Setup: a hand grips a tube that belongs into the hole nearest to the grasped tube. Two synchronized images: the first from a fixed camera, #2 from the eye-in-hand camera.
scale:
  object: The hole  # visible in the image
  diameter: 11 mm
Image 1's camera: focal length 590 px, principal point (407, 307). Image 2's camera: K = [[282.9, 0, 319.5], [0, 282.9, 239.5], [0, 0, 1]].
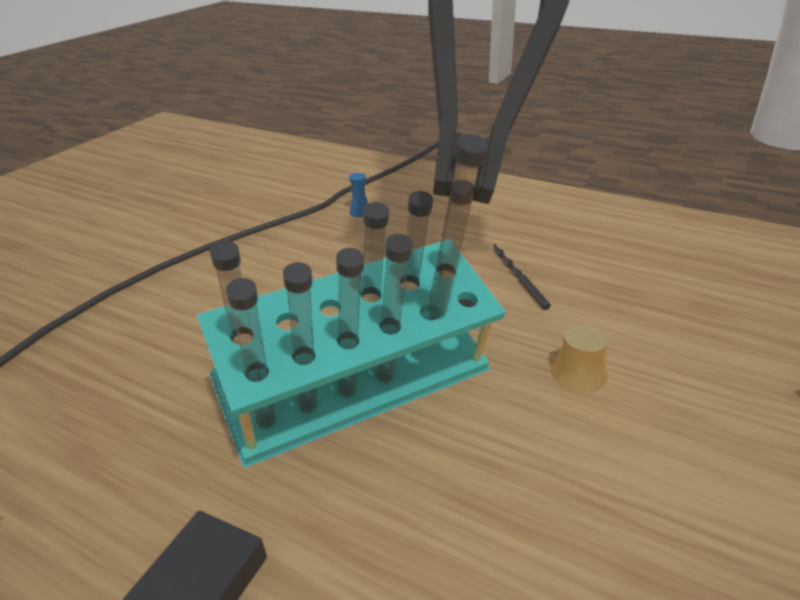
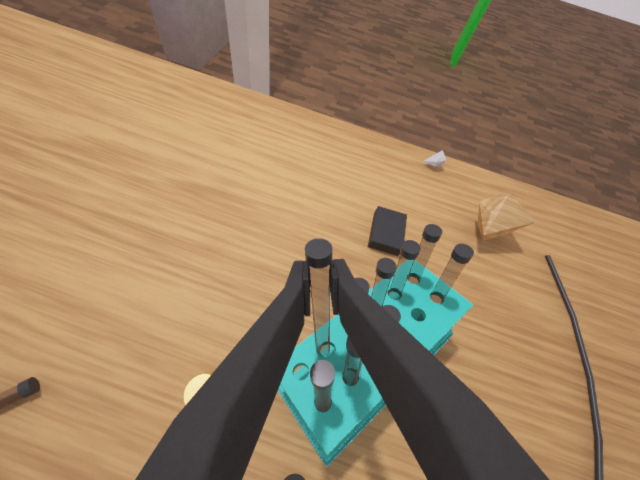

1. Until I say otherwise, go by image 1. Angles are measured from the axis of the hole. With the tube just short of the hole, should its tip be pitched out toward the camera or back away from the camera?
Out toward the camera

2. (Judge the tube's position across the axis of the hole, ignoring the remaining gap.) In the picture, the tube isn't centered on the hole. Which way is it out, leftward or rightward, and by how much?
Rightward, 3 mm

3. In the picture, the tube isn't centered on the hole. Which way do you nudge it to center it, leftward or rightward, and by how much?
Leftward, 3 mm
